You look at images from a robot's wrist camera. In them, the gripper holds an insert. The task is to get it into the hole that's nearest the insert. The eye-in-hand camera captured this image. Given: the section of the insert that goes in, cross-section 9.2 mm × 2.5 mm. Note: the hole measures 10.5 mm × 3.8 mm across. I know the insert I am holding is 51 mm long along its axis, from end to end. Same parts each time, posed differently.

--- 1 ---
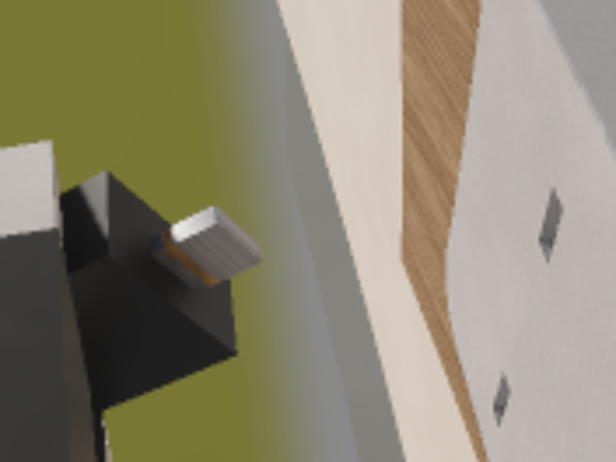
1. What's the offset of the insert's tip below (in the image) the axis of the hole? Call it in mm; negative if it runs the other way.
-5
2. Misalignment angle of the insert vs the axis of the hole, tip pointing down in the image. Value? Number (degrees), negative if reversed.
-16
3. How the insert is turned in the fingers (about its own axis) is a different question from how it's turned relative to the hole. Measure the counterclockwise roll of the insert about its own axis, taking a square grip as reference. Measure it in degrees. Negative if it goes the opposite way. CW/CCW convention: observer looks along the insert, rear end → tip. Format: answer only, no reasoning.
-28

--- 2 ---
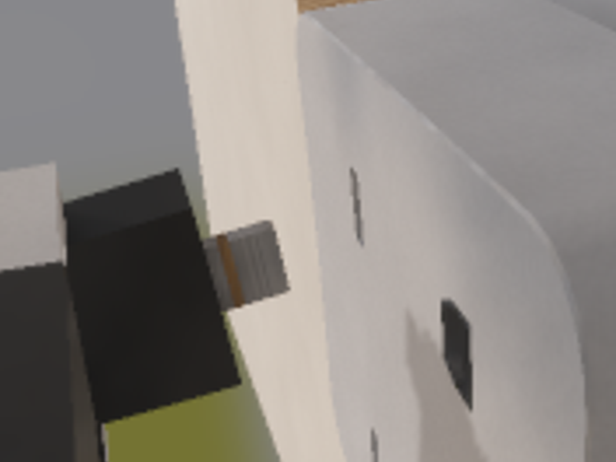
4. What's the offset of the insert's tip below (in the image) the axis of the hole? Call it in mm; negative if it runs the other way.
4
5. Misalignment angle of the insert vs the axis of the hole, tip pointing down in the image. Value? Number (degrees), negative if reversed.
-7
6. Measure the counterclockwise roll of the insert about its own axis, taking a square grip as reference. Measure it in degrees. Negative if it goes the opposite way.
0

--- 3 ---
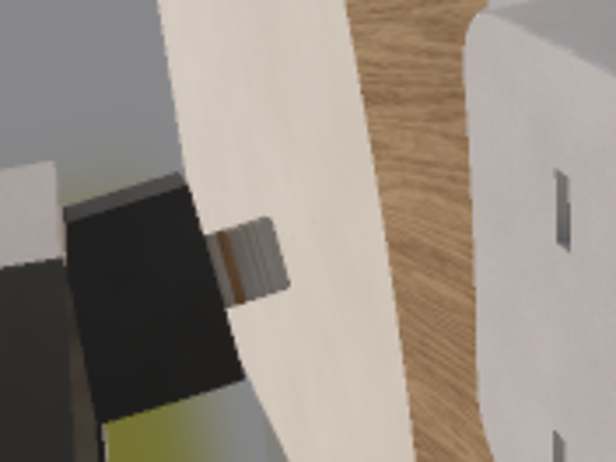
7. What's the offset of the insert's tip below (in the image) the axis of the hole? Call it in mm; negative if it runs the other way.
-3
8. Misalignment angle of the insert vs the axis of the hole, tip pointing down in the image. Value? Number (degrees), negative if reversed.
-6
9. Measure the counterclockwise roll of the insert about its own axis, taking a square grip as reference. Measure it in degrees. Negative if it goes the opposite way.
15

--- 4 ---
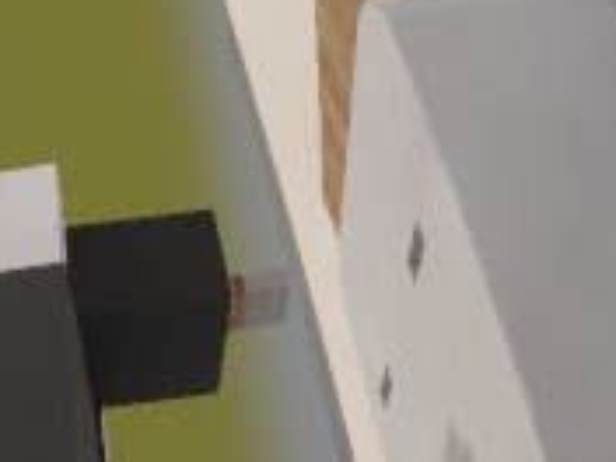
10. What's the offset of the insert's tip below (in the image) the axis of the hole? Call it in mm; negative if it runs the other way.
2
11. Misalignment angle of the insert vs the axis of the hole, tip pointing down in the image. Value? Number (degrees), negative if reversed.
2
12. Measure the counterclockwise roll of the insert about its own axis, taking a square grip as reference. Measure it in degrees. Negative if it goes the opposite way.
-31

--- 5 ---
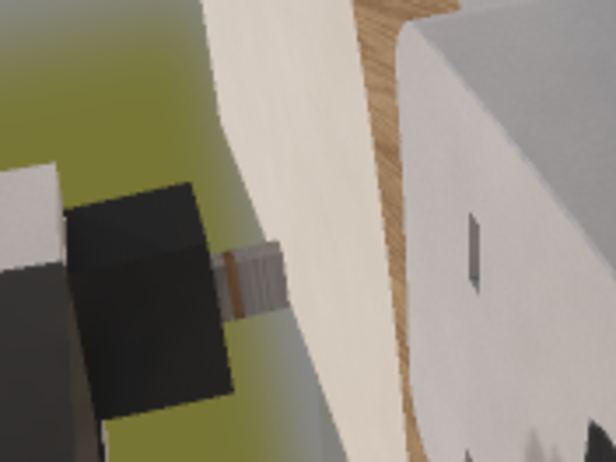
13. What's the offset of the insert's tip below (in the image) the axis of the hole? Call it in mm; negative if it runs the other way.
-2
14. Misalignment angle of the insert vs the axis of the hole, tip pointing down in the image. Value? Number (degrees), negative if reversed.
-2
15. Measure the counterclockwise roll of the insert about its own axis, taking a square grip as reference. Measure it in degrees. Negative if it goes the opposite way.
-13

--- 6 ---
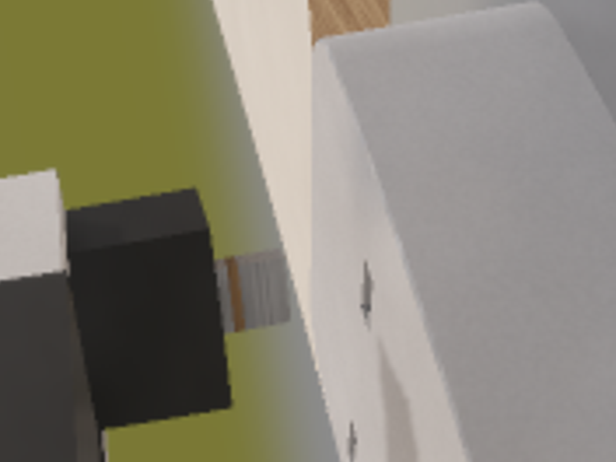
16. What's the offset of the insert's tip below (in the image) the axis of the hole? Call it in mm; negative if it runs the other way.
-3
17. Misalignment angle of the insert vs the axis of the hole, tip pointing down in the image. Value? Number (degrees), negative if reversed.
0
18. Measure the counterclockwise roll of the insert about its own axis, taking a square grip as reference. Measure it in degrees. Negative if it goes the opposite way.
0
